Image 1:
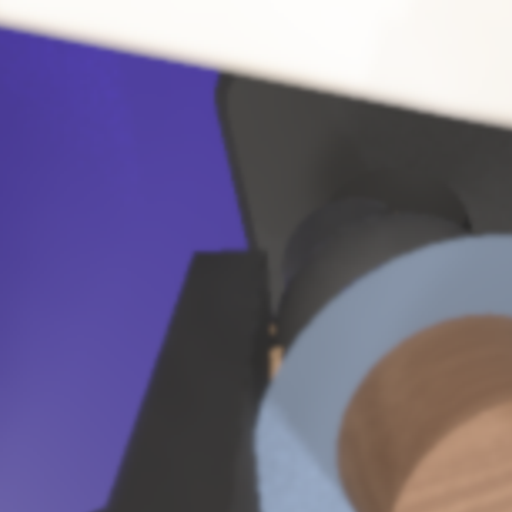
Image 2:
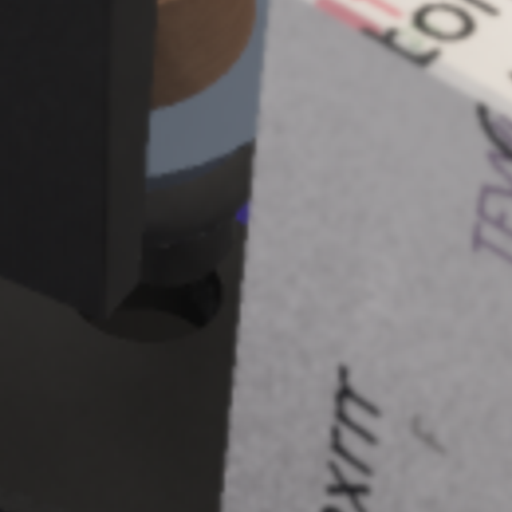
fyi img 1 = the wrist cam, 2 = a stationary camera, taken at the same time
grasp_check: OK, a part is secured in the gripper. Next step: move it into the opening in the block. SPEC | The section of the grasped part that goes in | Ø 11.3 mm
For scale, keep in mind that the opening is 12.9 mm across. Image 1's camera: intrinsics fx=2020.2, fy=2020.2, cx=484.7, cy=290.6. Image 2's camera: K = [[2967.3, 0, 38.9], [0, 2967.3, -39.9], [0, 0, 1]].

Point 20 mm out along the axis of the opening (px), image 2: (158, 100)
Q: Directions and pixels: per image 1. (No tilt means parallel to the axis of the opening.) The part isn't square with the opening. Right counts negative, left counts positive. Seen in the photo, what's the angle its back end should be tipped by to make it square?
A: 18°
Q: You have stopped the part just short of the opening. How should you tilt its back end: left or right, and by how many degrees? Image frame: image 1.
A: Left, 18°
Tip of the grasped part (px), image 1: (346, 258)
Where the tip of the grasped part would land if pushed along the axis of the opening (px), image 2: (167, 261)
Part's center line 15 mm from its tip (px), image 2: (151, 127)
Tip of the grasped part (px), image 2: (169, 231)
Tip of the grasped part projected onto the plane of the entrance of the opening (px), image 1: (347, 240)
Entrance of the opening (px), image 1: (395, 237)
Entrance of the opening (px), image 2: (145, 289)
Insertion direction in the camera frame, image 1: [-0.04, -0.46, 0.89]
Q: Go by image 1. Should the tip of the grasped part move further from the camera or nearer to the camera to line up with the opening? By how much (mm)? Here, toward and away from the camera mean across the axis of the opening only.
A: 0 mm
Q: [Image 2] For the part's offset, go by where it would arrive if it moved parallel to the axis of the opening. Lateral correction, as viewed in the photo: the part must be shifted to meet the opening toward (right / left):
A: Left
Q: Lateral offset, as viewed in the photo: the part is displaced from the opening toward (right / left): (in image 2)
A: Right
